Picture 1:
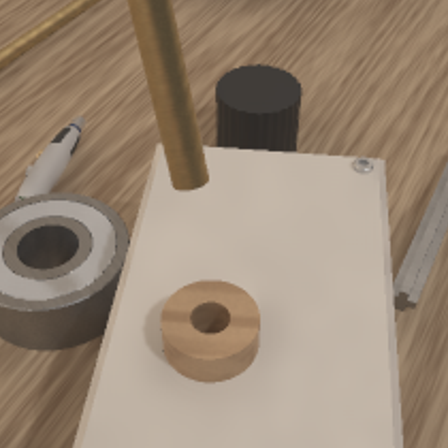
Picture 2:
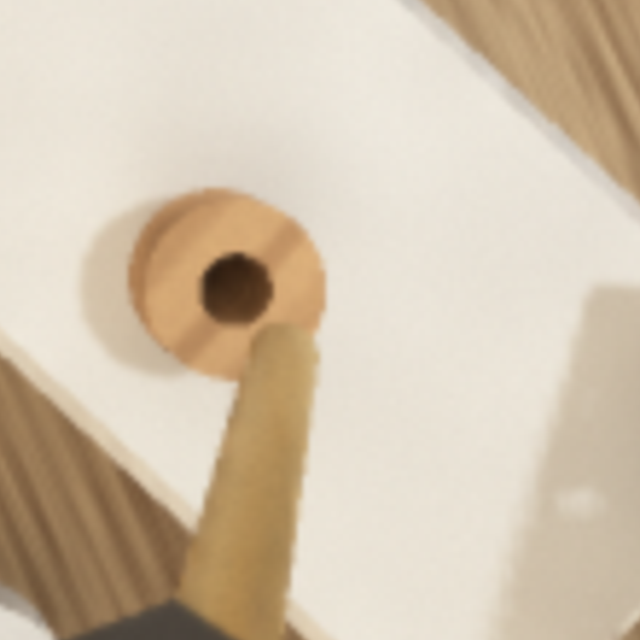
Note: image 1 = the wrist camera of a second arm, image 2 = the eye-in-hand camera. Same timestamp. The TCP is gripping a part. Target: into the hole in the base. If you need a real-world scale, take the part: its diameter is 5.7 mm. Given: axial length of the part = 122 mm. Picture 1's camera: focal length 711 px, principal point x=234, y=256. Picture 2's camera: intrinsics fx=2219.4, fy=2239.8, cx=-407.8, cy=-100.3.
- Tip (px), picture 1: x=190, y=182
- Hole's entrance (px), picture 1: x=210, y=317
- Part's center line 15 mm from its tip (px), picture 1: x=168, y=85
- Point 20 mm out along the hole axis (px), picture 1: x=208, y=238
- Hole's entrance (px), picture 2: x=236, y=290
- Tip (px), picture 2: x=283, y=355
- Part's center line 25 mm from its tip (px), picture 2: x=270, y=419
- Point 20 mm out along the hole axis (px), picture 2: x=298, y=331
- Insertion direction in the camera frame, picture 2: [0.02, -0.01, 1.00]
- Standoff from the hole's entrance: 0.0290 m
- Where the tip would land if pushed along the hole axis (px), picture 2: x=195, y=291
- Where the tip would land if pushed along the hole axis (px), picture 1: x=196, y=304
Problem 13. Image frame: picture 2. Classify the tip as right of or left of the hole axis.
Left
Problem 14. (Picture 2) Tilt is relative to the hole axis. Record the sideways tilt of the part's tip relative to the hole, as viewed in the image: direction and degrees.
Right, 19°
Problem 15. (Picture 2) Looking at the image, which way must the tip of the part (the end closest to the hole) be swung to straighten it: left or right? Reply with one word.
left
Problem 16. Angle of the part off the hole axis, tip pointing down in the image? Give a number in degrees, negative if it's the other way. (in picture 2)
1
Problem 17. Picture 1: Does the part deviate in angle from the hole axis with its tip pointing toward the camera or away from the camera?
Toward
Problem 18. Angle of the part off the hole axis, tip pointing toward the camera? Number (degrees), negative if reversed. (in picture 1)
16
